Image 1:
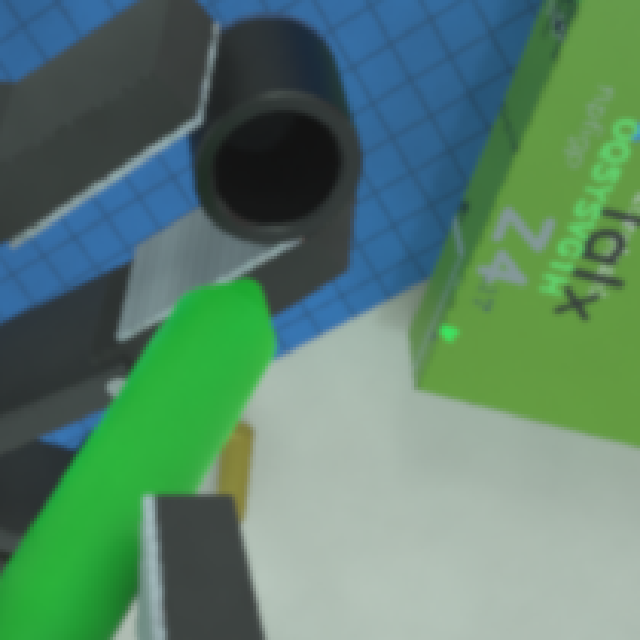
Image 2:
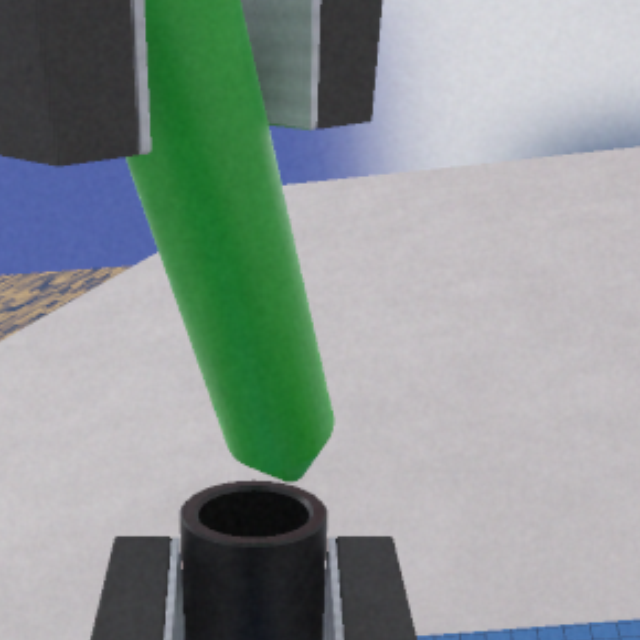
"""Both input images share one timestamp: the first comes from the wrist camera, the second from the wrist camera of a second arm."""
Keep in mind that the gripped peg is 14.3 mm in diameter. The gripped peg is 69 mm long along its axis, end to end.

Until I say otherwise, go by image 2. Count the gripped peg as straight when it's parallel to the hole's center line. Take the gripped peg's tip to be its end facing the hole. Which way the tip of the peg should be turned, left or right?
It should be turned to the left.
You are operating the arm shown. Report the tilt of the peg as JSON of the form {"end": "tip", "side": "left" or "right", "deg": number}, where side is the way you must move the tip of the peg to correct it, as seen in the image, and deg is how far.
{"end": "tip", "side": "left", "deg": 12}
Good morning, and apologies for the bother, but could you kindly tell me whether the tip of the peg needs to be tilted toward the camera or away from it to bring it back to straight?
Toward
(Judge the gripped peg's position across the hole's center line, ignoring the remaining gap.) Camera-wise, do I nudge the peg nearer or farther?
farther
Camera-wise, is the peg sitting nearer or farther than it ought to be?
nearer
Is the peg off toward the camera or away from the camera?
toward the camera
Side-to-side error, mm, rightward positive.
5.3 mm
